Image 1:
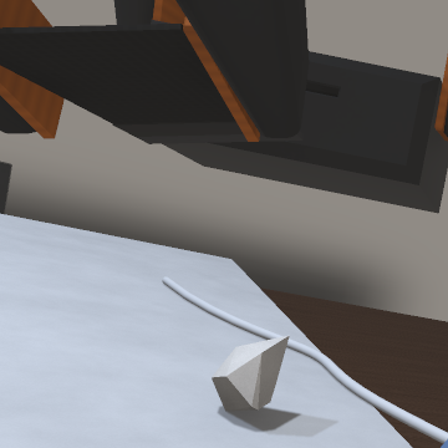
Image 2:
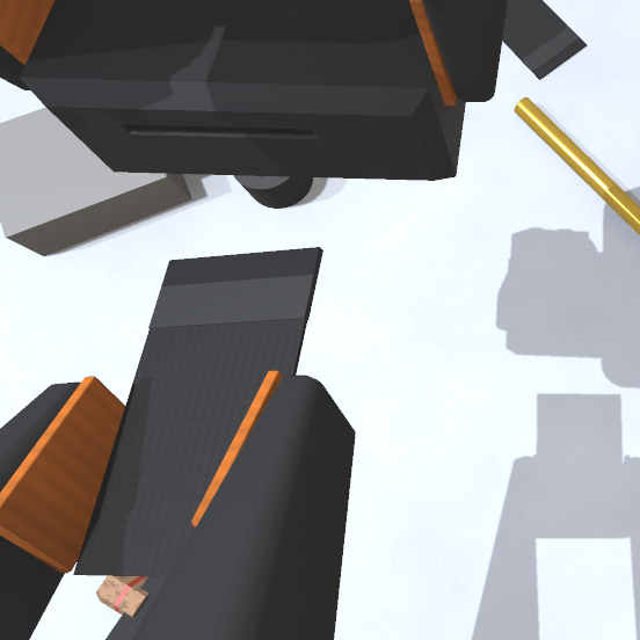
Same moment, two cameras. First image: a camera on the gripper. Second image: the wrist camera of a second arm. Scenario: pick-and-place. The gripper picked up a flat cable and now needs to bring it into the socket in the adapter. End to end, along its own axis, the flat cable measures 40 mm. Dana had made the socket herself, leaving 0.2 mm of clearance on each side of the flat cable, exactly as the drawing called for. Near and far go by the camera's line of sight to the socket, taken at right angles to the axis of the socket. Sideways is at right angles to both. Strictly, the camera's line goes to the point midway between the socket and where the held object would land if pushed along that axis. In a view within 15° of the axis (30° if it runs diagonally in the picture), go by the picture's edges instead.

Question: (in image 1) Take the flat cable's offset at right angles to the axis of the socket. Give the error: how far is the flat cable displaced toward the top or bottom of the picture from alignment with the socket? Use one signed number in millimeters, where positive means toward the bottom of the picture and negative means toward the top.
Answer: +12.4 mm
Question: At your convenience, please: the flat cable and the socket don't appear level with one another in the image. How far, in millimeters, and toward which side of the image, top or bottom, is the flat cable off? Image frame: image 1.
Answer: Toward the bottom, 12.4 mm
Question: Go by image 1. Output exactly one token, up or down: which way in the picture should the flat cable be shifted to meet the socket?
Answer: up
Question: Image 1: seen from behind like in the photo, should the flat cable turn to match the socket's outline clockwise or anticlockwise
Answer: clockwise
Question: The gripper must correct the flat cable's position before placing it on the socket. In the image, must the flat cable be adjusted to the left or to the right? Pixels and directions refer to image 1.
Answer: To the right
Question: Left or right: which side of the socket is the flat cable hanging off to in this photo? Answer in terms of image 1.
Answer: left
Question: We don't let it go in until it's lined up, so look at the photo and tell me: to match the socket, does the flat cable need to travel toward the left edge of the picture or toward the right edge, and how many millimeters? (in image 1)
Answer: Toward the right edge, 2.6 mm
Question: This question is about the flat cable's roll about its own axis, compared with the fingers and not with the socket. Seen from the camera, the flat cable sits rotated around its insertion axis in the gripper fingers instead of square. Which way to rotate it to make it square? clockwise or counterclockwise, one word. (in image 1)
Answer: clockwise
